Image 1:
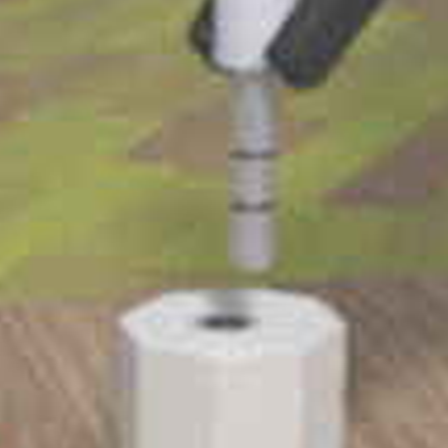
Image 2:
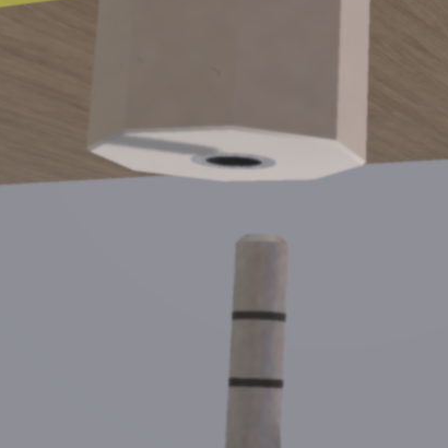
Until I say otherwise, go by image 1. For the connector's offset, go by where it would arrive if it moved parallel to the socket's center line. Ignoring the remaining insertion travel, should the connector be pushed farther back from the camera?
Yes.
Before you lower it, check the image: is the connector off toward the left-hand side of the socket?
No
